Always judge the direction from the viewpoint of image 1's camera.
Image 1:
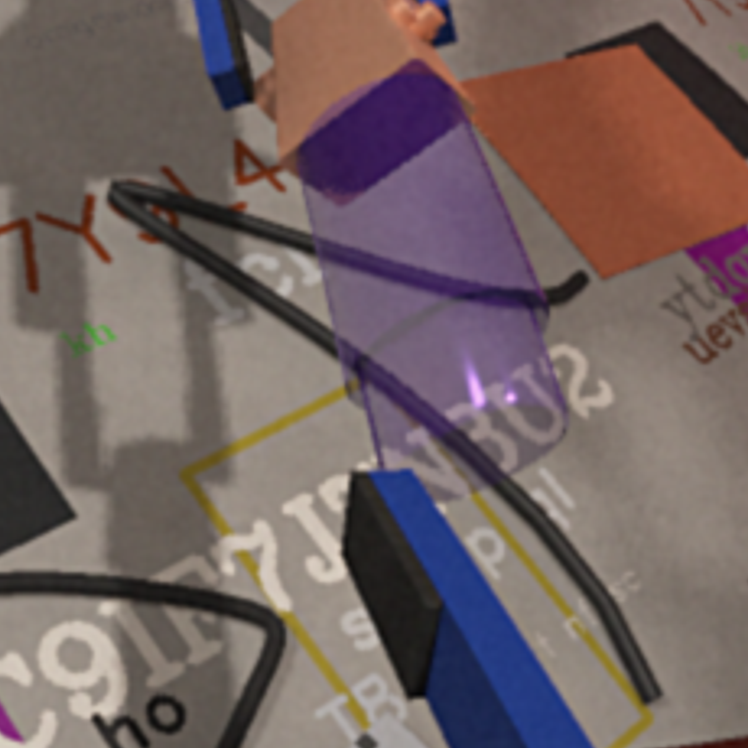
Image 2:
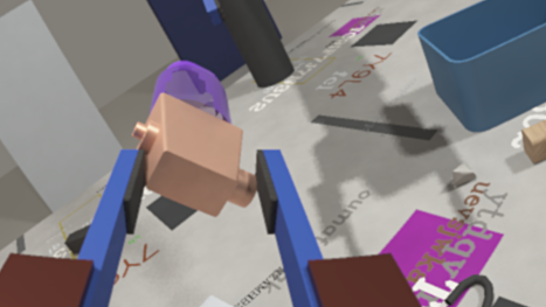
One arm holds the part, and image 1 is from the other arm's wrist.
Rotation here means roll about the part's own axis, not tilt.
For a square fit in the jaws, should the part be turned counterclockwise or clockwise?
clockwise
